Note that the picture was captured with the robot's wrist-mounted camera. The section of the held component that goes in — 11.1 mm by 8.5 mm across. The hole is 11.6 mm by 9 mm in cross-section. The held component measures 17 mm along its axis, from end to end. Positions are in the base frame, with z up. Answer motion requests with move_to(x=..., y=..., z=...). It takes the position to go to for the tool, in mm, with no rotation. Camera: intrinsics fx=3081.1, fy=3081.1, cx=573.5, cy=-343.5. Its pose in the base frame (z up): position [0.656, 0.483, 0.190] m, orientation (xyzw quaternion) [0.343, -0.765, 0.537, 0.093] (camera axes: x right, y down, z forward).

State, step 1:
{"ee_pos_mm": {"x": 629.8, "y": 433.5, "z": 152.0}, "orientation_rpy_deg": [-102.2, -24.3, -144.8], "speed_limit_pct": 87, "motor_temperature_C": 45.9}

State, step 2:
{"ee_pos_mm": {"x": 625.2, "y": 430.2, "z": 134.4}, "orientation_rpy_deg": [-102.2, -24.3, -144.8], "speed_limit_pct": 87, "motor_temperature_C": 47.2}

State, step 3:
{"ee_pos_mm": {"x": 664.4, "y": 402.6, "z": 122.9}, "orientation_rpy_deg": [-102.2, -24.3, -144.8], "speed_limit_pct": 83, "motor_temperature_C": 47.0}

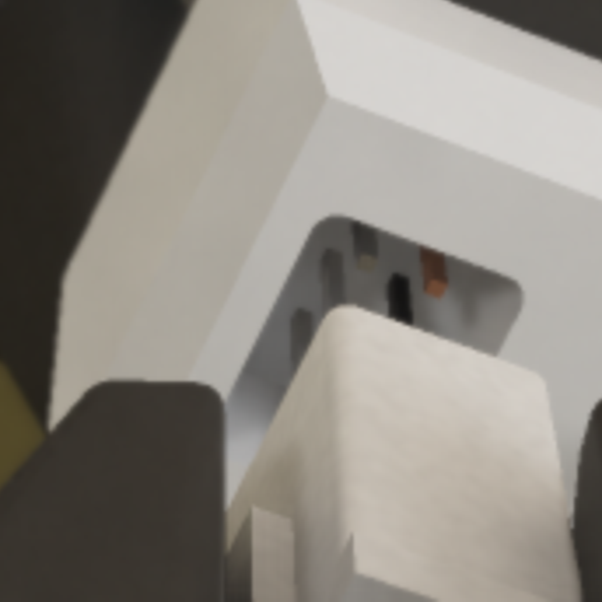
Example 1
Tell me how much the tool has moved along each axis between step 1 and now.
{"x": 34.6, "y": -30.9, "z": -29.1}
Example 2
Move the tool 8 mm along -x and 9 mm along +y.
move_to(x=656.4, y=411.6, z=122.9)
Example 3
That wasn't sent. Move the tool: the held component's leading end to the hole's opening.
move_to(x=668.3, y=392.9, z=118.2)
